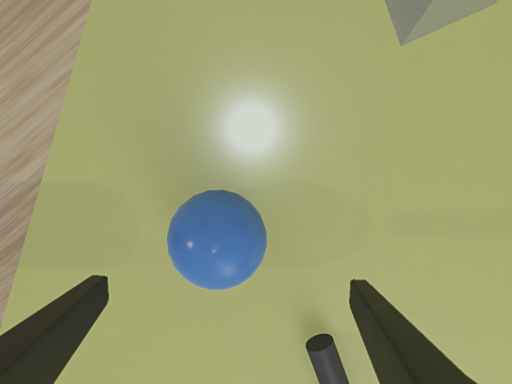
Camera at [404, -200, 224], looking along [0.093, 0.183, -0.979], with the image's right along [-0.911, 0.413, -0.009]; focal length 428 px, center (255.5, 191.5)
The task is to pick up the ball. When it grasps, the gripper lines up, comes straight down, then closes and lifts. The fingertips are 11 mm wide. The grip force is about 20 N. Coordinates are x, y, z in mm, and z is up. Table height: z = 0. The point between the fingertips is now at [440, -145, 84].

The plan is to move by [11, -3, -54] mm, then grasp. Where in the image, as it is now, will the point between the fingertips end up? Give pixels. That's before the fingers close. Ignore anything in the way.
[213, 243]

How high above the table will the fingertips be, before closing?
29 mm

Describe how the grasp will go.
It's held firmly, and lifts cleanly.
